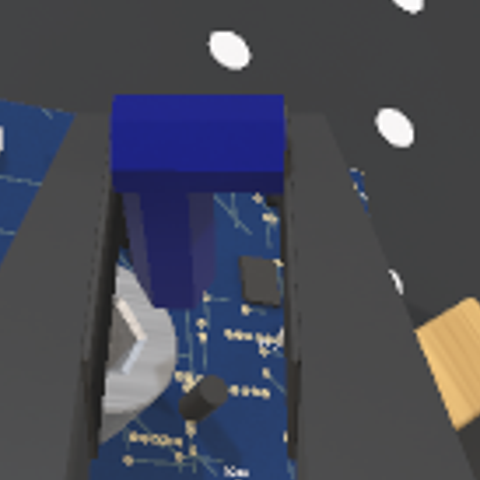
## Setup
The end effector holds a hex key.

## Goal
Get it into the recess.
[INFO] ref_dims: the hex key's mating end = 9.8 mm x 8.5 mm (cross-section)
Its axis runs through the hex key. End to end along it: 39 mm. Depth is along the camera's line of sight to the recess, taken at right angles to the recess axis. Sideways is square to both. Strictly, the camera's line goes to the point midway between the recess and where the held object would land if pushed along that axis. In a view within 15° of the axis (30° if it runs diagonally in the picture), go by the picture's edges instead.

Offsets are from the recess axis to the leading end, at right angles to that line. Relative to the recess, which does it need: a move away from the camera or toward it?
toward

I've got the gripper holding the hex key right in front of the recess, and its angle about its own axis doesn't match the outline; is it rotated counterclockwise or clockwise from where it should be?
It's rotated 5° clockwise from where it should be.

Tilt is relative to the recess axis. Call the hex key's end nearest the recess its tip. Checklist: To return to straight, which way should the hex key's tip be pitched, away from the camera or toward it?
The tip should be pitched 23° toward the camera.

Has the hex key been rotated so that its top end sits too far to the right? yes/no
no

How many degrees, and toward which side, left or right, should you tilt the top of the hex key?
18 degrees, right
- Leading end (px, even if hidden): (175,278)
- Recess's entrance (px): (102,332)
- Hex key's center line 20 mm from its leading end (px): (168,205)
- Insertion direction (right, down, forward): [-0.46, 0.45, 0.77]
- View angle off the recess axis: 35 degrees
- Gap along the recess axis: 10 mm
